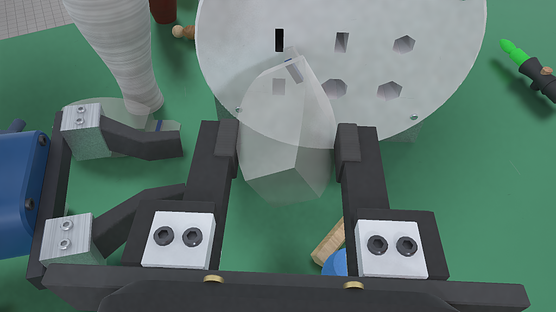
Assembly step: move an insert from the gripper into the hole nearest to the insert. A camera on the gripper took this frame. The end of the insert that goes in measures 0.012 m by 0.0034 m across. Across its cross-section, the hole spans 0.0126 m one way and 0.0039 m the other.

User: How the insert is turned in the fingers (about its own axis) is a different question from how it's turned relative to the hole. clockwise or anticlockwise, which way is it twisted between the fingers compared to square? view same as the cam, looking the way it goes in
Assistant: anticlockwise
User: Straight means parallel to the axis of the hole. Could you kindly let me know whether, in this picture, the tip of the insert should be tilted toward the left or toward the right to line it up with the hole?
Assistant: The tip should be tilted toward the left.
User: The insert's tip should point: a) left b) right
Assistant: a
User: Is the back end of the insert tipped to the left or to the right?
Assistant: left
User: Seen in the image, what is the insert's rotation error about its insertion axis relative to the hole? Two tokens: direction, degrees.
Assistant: anticlockwise 30
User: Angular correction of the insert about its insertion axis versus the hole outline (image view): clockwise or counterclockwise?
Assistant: clockwise
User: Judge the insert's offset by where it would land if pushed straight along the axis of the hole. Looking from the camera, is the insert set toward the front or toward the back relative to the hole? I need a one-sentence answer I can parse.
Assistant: It is set toward the back.
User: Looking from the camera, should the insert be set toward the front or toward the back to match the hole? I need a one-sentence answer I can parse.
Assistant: It should be set toward the front.
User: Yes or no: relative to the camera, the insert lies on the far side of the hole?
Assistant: Yes
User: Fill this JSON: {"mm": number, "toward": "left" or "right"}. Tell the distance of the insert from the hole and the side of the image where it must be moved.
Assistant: {"mm": 8.2, "toward": "left"}
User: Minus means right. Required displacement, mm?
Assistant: 8.2 mm
